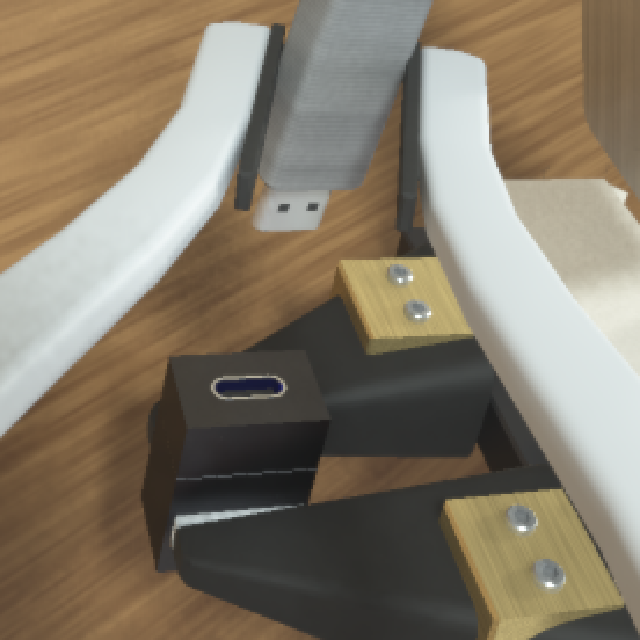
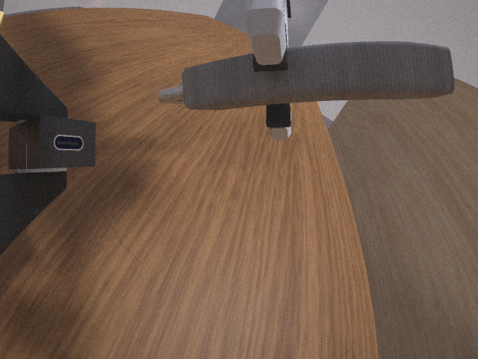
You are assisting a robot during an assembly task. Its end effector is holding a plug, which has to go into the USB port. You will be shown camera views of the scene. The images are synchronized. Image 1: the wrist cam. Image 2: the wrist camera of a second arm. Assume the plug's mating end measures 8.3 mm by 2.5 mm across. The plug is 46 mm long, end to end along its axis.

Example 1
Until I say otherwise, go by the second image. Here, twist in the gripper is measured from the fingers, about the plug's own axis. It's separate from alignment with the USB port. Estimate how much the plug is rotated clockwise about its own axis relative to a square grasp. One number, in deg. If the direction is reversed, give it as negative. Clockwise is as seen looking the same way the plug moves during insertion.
-30.7
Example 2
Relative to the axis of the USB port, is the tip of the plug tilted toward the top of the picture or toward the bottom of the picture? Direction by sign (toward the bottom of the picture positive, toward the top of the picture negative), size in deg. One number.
1.8
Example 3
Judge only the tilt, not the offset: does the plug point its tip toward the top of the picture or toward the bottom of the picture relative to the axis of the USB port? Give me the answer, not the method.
Down
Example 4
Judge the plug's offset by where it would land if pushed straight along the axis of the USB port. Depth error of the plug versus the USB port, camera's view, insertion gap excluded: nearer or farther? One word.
farther
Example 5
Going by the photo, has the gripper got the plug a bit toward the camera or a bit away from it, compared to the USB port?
A bit away from the camera, 4.7 mm.
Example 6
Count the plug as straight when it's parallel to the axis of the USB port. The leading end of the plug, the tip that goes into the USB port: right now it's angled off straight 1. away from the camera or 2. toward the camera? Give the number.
1
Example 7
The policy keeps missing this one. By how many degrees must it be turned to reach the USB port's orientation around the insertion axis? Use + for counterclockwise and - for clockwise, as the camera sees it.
-9.8°
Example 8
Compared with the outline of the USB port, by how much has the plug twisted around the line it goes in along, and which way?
Anticlockwise, 9.8°.
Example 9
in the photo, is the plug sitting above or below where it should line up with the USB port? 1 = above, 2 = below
1
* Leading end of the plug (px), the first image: [284, 224]
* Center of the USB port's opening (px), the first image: [248, 387]
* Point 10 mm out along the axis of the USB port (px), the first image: [263, 323]
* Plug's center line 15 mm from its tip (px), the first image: [326, 110]
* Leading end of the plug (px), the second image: [171, 97]
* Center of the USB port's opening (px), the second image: [69, 142]
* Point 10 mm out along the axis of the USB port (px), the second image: [92, 139]
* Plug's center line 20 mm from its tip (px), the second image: [273, 80]
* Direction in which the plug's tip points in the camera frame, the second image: [-0.91, -0.01, 0.41]
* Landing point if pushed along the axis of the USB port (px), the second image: [79, 117]
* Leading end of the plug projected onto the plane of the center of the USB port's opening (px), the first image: [236, 430]
